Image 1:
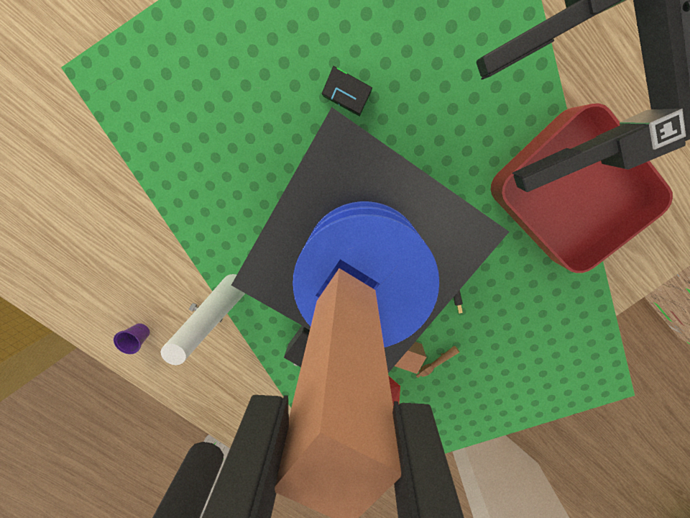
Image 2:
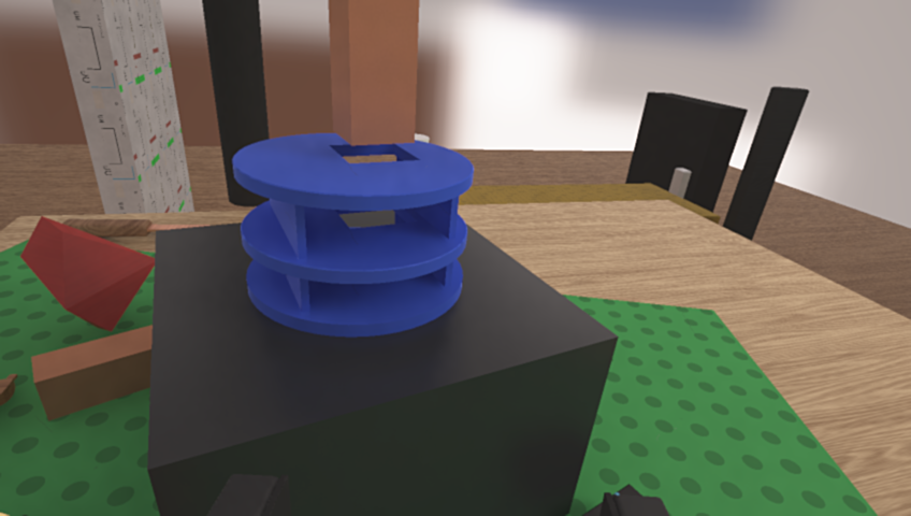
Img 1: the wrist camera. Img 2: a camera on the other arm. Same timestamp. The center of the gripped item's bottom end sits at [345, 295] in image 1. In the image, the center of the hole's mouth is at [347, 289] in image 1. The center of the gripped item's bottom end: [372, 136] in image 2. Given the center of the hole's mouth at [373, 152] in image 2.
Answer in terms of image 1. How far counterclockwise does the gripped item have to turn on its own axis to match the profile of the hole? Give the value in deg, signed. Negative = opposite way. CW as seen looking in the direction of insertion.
0

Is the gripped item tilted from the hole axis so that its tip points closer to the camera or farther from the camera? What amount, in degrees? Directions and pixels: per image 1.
0°

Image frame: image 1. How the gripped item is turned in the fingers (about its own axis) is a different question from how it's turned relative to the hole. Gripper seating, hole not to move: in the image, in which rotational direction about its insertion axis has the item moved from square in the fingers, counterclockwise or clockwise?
Clockwise

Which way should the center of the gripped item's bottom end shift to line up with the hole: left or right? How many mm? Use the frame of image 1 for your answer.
Right, 0.7 mm

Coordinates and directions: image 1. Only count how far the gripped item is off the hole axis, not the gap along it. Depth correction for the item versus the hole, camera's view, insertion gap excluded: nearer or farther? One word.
nearer

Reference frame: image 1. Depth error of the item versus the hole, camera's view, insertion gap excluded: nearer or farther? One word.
farther
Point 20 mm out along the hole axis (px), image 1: [346, 304]
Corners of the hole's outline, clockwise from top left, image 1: [340, 259], [380, 283], [354, 318], [315, 295]
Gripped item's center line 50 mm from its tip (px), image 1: [343, 342]
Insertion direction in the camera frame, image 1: [0.04, -0.33, 0.94]
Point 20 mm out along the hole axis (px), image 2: [374, 103]
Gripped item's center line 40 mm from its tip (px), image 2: [372, 32]
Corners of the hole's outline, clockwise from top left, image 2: [328, 145], [393, 143], [420, 160], [349, 163]
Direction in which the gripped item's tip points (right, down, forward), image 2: [-0.07, 0.89, 0.45]
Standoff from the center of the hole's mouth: 6.3 mm
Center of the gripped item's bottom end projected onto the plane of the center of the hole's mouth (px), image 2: [372, 151]
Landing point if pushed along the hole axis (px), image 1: [346, 291]
